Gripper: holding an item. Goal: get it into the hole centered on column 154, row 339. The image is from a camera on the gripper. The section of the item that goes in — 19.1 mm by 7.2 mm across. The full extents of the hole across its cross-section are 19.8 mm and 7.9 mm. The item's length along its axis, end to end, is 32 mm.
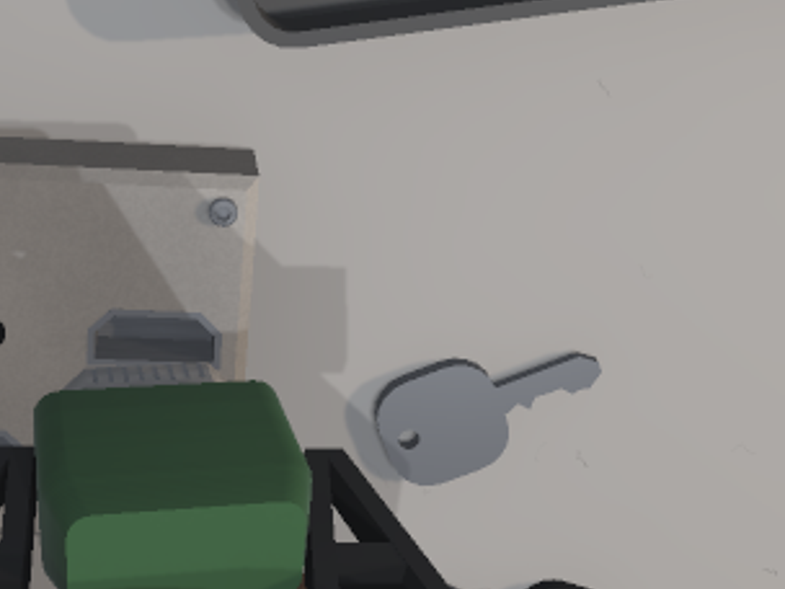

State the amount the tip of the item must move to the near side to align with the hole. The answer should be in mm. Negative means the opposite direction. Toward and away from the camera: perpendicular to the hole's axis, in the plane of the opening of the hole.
-22.3

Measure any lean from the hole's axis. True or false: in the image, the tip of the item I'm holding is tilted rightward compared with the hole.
False

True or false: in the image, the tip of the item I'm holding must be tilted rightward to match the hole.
True

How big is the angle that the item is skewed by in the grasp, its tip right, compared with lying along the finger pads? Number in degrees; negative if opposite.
-8.1

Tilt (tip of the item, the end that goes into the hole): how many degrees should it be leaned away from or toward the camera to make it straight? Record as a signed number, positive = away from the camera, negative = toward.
2.1°

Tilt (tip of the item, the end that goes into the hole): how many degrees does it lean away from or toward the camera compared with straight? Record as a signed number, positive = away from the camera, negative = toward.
-2.1°

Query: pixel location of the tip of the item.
[145, 392]

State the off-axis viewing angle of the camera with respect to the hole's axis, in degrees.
23.2°

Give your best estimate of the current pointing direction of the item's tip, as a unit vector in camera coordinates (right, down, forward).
[-0.19, -0.42, 0.89]

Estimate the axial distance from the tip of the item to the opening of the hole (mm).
67.2 mm

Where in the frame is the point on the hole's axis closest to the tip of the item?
[145, 565]

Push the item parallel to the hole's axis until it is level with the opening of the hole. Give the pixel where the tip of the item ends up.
[155, 209]
